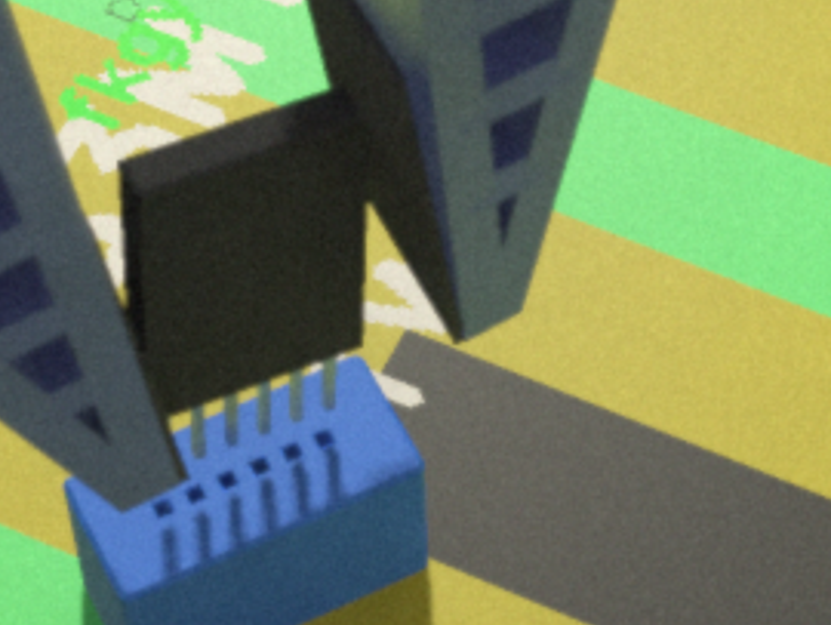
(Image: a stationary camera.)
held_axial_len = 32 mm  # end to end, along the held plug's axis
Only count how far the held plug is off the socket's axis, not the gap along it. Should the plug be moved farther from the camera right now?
No
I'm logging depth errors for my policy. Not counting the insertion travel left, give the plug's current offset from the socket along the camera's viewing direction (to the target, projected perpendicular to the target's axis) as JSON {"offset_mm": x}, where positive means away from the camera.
{"offset_mm": 1.2}
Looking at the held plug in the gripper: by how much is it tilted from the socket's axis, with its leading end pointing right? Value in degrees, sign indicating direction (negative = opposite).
-4
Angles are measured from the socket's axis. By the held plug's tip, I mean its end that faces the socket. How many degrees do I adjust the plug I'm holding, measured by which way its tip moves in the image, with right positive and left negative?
4°
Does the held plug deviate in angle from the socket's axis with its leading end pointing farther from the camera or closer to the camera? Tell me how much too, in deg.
Closer, 6 deg
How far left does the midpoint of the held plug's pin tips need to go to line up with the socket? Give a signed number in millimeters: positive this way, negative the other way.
0.6
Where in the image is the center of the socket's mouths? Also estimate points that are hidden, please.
(243, 473)
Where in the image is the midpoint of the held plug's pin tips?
(247, 436)
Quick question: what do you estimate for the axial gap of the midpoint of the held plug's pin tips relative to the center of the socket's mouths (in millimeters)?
3.0 mm
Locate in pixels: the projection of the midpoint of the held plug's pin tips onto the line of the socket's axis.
(241, 451)
